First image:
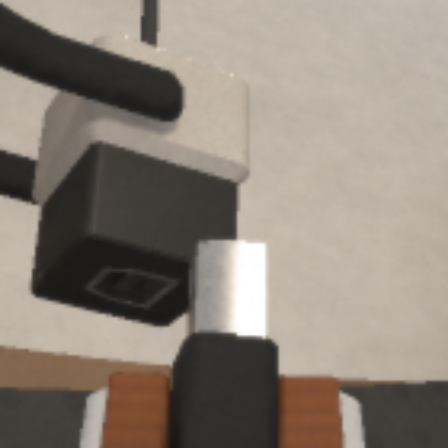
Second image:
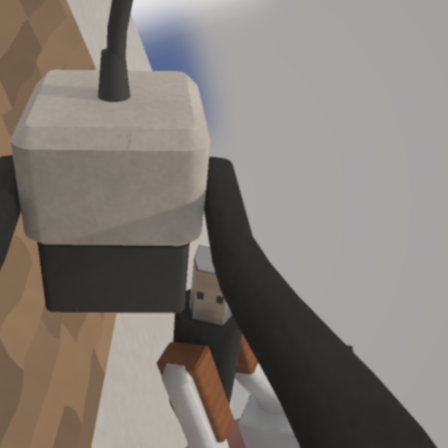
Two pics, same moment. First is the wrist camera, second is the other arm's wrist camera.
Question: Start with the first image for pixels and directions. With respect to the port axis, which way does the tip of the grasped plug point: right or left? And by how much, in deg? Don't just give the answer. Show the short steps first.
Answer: Tip at [225, 254]
20 mm back along its center line: [222, 423]
If it were straight, that would be at [222, 423]
The difference has a component of 0.0 px right
At about 9.66 px/mm, that's 0.0 / 9.66 = 0.0 mm
Its tail end leans asin(0.0 / 20) = 0° that way
Answer: 0°
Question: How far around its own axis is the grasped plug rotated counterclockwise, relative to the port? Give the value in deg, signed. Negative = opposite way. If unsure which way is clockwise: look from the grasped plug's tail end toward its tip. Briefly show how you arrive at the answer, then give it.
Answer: Across its tip, its midline runs from [193, 251] to [257, 258]
Matched to the port, that would run from [197, 247] to [253, 262]
So it's rolled about 17° counterclockwise
Answer: 17
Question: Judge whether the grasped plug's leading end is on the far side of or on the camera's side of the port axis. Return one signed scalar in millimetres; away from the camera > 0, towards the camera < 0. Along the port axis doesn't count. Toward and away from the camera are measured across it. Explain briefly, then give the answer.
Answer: The first image: tip at [225, 254], port at [129, 286]
The second image: tip at [216, 260], port at [117, 269]
Let g be the gap along the axis, d the offset away from the first image's camera, and s the offset to the right in the first image
s ≈ 11.3 mm
In the first image it looks -4.4 mm out along the axis: 0.91 g + 0.41 d - 0.02 s = -4.4
In the second image it looks 17.5 mm across the axis (right is positive): -0.88 d + 0.47 s = 17.5
Solving: g = 1.7 mm, d = -13.9 mm
Answer: -13.9
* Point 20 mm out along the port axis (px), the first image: [118, 437]
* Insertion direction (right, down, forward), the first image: [0.01, -0.76, 0.64]
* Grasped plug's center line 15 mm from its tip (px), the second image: [209, 320]
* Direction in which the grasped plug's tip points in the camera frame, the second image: [0.01, -0.83, -0.56]
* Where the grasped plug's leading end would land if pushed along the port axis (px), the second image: [217, 252]
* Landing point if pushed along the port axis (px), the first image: [226, 242]
